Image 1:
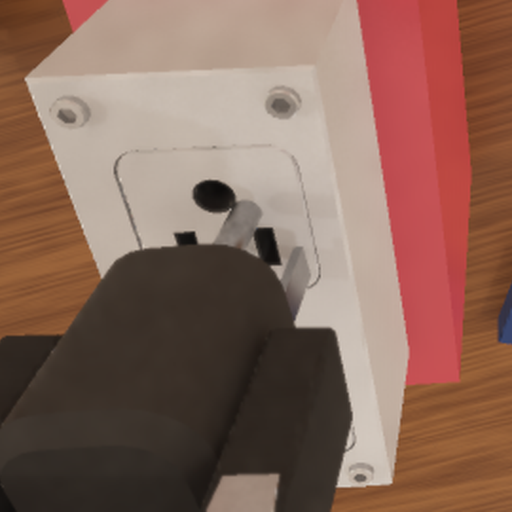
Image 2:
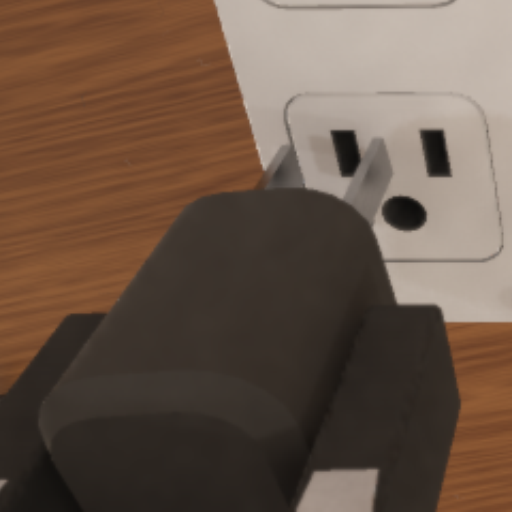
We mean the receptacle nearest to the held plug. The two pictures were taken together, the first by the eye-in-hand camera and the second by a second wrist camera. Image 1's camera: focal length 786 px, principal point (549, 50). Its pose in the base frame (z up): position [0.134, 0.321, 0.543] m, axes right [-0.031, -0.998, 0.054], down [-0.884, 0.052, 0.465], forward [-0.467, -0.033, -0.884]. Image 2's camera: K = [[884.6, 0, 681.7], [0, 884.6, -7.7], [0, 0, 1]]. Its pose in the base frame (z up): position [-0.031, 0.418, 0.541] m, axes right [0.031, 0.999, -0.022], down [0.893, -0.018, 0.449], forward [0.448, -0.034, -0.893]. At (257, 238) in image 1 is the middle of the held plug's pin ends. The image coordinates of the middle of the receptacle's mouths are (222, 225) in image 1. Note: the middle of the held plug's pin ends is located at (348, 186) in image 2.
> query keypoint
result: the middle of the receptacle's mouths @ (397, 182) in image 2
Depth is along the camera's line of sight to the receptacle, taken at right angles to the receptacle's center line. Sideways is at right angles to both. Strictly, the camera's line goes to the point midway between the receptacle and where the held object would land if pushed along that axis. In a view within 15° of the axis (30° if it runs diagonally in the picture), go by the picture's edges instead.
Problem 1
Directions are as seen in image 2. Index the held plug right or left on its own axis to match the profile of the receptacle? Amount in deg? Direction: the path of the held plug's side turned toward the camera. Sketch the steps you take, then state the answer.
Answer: Across its tip, its midline runs from (299, 190) to (397, 182)
Matched to the receptacle, that would run from (298, 187) to (398, 184)
So it's rolled about 3° left
Answer: Right, 3°

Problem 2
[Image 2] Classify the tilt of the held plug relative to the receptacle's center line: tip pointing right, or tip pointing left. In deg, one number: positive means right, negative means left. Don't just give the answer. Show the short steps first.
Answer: Tip at (348, 186)
30 mm back along its center line: (263, 360)
If it were straight, that would be at (252, 358)
The difference has a component of 10.4 px right
At about 9.19 px/mm, that's 10.4 / 9.19 = 1.1 mm
Its back end leans asin(1.1 / 30) = 2° that way, so its tip points left
Answer: -2

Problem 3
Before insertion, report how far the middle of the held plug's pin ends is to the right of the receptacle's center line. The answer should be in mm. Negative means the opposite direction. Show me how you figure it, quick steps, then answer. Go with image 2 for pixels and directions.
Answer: Tip at (348, 186), receptacle at (397, 182)
Gap along the axis ≈ 2.4 mm
Pushed straight in, it lands at (354, 175)
Its miss has a component of 41.6 px left
Scale that way ≈ 7.05 px/mm
Offset = 41.6 / 7.05 = 5.9 mm
Answer: -5.9
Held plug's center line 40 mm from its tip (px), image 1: (150, 467)
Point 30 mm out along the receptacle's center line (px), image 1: (149, 377)
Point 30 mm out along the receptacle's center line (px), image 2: (317, 348)
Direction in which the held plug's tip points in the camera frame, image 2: [-0.02, -0.46, 0.89]
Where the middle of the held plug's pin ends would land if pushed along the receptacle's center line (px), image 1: (261, 228)

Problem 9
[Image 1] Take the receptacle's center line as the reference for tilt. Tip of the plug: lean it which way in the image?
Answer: Left

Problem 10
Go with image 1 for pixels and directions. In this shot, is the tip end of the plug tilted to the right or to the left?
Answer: It's tilted to the right.

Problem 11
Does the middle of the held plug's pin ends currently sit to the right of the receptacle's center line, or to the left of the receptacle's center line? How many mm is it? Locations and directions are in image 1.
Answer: Right, 6.0 mm

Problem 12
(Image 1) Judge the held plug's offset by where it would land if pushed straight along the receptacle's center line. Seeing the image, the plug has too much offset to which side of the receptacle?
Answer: The right
